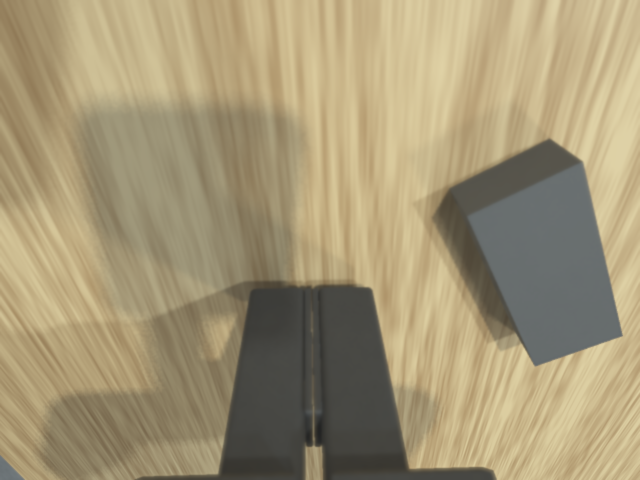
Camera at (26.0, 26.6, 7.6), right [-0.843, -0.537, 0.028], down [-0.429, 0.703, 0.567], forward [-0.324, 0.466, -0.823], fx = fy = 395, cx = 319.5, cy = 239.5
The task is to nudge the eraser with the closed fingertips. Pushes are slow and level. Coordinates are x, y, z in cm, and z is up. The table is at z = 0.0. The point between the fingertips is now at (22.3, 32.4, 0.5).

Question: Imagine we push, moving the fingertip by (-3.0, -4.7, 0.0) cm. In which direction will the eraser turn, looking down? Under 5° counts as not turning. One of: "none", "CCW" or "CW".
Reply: CW
